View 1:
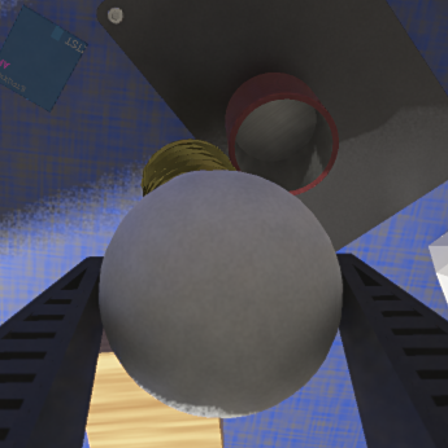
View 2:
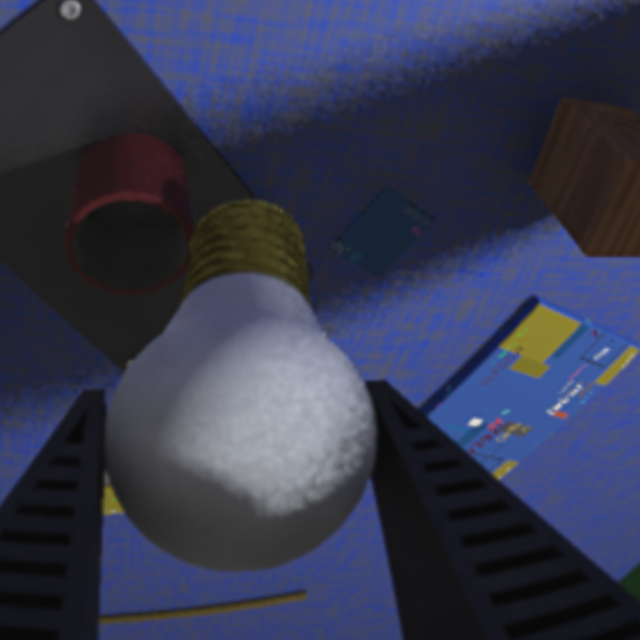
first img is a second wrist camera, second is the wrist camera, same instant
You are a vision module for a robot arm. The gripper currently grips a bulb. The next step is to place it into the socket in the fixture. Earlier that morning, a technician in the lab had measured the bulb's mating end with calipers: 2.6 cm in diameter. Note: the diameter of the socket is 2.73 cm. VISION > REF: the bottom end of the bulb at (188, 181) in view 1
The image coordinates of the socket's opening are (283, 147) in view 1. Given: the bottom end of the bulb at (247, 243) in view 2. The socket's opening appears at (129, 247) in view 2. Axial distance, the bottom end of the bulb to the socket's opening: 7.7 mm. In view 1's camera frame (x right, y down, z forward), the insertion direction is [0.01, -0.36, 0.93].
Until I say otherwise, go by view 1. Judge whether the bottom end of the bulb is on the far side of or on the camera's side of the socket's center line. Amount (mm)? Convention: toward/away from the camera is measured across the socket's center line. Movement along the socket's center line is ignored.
3.2 mm to the far side
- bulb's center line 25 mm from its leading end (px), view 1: (200, 221)
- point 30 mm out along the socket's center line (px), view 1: (300, 188)
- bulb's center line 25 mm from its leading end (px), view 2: (245, 320)
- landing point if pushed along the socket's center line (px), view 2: (243, 223)
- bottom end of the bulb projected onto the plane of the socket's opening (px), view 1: (189, 171)
